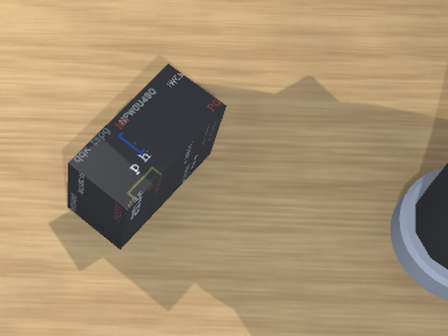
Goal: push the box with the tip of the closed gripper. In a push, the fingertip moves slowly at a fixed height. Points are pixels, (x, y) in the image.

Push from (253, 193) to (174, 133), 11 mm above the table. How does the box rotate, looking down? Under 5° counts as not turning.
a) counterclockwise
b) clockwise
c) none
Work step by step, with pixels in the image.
In the image, it goes mostly left.
The center of mass is at (143, 158). Projected to the push's height, it's at (141, 172).
The push's line passes above the center of mass.
Pushing left, above the center of mass, turns it counterclockwise.
Answer: a
